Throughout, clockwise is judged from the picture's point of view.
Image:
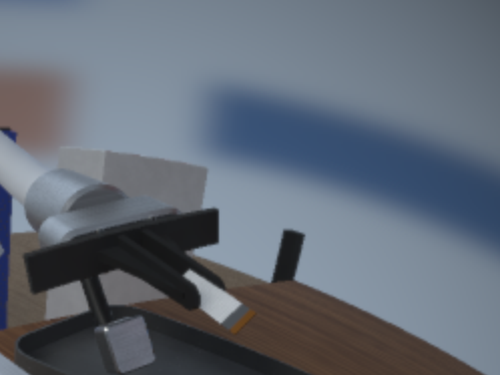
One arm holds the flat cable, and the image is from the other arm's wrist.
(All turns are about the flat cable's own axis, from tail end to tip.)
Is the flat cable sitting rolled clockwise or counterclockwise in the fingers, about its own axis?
counterclockwise
